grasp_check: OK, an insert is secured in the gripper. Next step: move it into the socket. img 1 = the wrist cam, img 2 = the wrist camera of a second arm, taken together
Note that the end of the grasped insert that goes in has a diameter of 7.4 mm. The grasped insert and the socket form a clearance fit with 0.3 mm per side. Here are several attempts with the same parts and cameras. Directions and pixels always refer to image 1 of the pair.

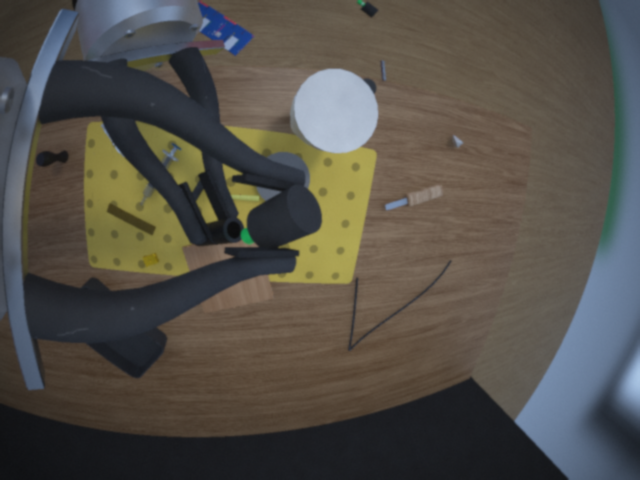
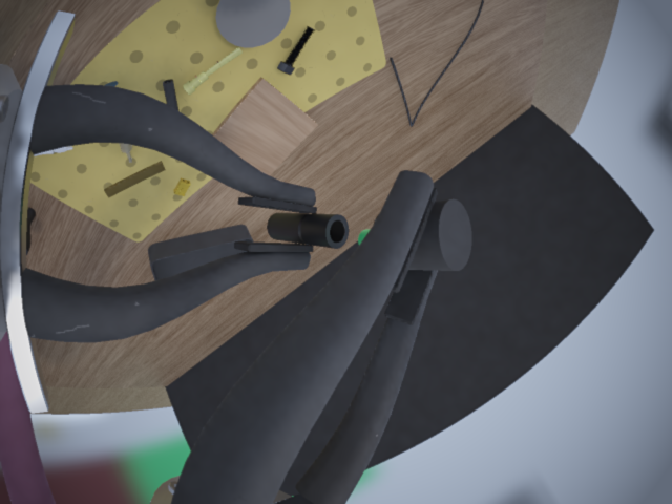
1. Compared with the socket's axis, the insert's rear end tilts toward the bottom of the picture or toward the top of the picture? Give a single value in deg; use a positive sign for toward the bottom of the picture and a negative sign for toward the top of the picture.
-12
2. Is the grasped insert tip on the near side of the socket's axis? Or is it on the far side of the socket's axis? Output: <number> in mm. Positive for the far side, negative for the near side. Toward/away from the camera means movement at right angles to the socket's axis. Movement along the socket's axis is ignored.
-0.6
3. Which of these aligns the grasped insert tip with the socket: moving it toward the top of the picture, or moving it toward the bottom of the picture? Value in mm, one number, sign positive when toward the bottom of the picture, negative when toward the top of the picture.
-3.9
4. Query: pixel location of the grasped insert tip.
[247, 236]
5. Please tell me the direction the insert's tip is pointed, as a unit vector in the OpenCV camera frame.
[-0.77, 0.28, 0.57]

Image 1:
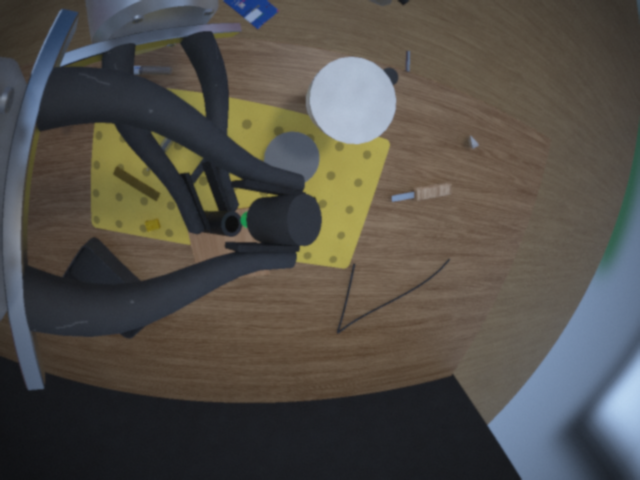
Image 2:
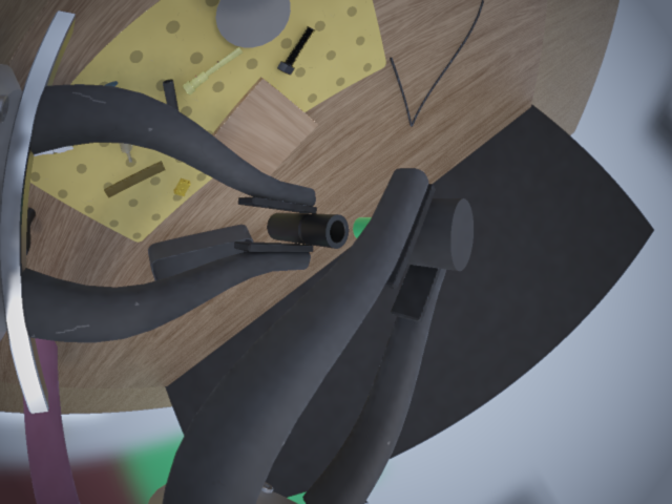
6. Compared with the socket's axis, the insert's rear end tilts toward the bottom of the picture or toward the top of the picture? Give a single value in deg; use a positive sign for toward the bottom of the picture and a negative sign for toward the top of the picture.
-2
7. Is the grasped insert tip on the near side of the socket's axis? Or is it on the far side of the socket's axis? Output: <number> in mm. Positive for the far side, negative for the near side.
0.5
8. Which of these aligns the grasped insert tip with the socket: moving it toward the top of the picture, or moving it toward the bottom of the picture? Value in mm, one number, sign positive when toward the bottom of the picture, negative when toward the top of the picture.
2.5
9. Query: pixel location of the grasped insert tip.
[247, 219]
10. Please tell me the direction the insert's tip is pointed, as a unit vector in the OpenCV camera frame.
[-0.78, -0.05, 0.62]

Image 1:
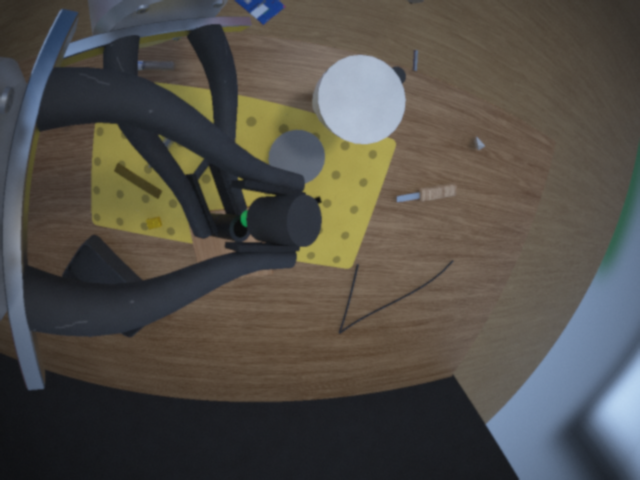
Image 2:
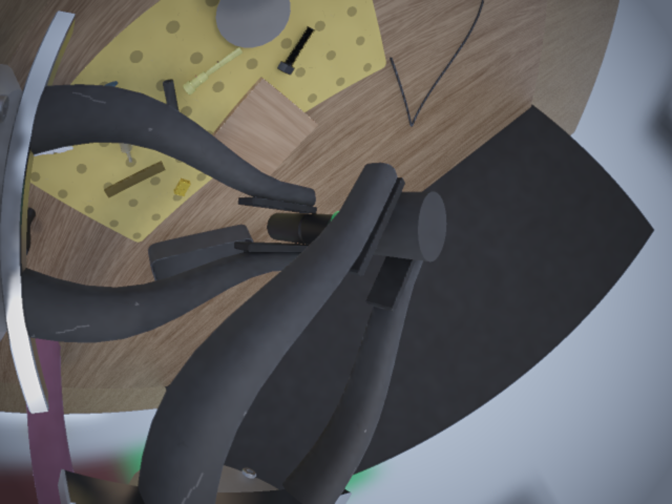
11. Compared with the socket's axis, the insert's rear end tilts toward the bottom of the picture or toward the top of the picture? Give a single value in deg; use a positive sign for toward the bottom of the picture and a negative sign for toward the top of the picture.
-1
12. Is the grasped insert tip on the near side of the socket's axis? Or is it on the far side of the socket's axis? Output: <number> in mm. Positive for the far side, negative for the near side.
0.8
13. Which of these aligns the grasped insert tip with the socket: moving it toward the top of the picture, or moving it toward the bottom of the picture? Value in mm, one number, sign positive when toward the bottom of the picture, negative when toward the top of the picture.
4.8
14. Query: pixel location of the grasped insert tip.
[247, 218]
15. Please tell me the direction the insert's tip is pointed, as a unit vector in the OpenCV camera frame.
[-0.78, -0.08, 0.62]

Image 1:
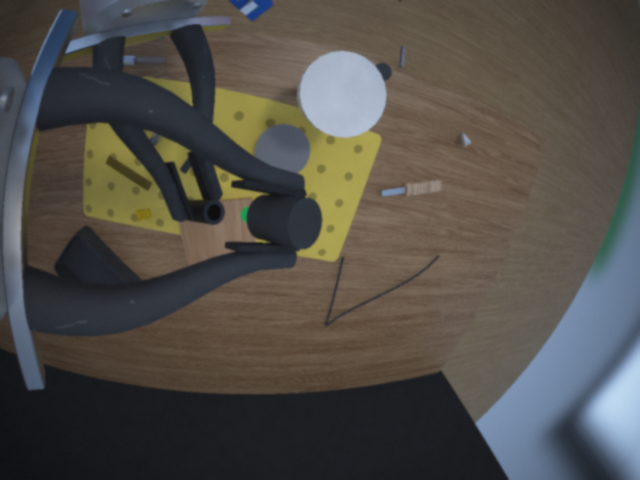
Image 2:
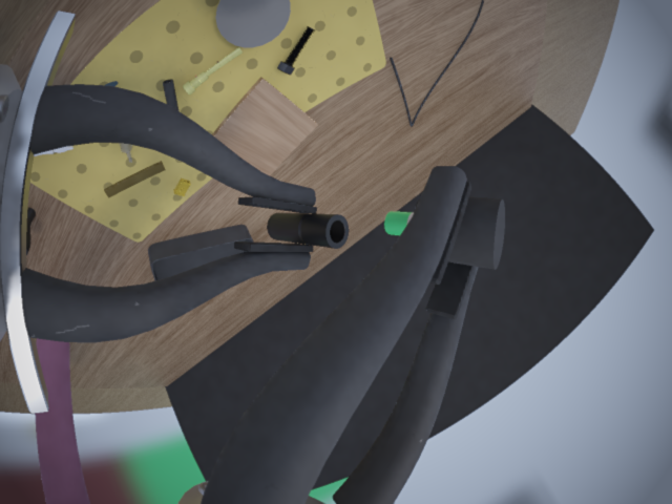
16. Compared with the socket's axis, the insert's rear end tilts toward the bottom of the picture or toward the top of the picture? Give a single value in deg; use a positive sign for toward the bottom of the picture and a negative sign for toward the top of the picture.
2
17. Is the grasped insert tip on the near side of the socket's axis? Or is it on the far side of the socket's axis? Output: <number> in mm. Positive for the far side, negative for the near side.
5.0
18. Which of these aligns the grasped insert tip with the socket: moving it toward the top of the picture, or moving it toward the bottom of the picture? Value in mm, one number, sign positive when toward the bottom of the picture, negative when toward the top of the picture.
0.5
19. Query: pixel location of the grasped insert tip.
[246, 214]
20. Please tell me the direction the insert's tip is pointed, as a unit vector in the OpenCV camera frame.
[-0.79, -0.16, 0.59]

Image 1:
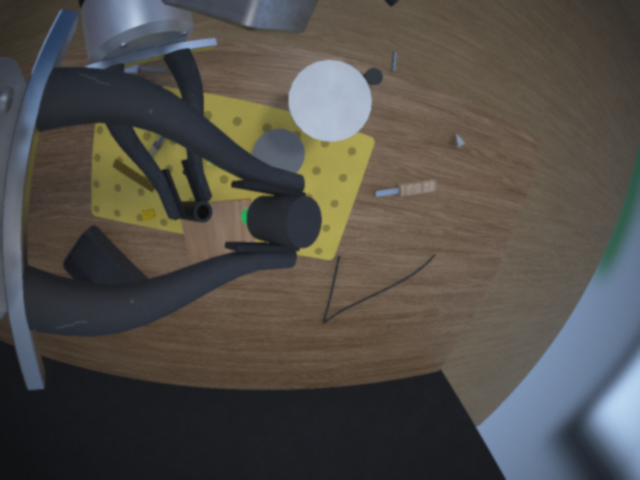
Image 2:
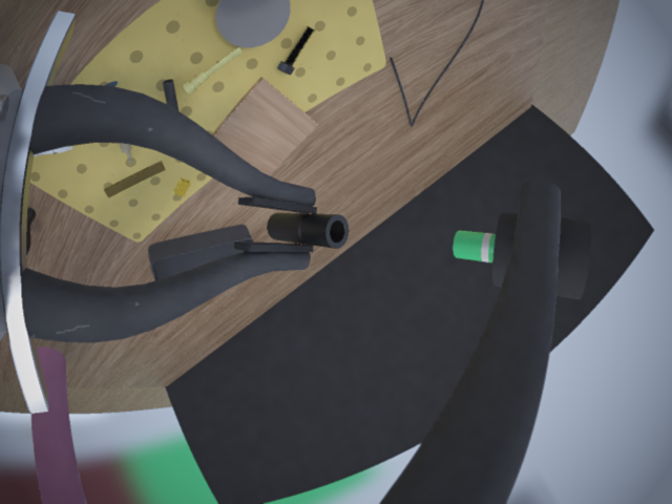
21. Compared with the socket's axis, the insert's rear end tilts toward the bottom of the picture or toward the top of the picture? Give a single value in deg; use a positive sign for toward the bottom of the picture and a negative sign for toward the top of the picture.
0
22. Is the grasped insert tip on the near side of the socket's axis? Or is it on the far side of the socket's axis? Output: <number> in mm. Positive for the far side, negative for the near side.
0.0
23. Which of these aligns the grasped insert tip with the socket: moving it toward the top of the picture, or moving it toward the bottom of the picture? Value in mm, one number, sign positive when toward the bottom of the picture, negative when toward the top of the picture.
0.0
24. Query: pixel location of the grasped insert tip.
[247, 216]
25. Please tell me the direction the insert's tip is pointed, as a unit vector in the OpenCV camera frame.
[-0.78, -0.12, 0.62]

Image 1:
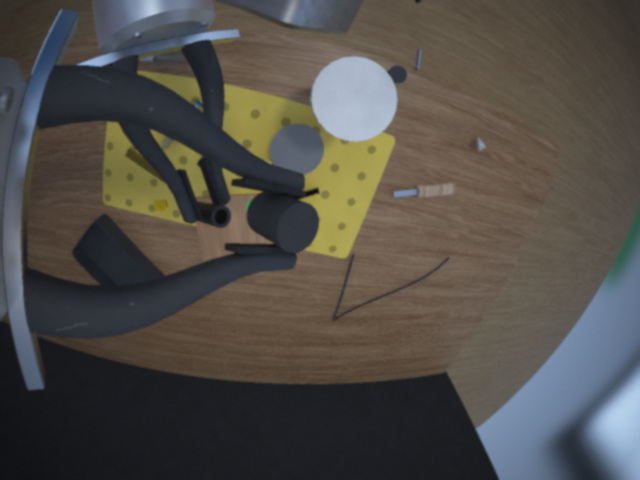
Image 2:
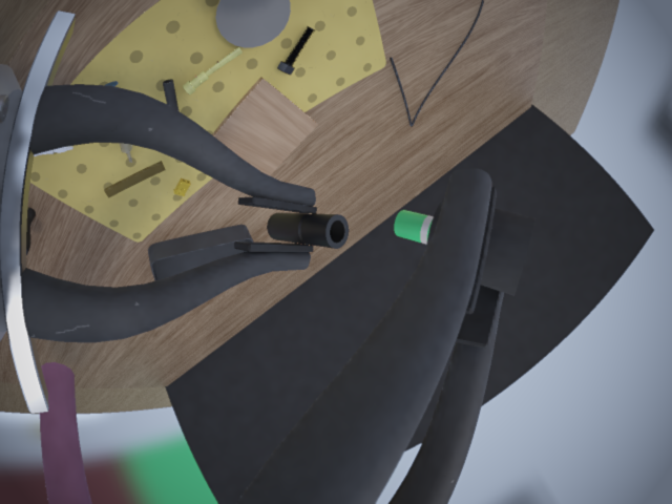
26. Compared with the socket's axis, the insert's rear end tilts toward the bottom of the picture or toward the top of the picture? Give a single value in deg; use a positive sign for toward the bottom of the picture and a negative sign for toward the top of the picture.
8
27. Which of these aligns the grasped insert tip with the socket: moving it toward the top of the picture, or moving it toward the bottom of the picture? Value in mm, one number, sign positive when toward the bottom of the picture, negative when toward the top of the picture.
7.9
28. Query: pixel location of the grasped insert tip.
[253, 206]
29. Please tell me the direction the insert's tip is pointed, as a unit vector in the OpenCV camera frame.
[-0.66, -0.31, 0.69]
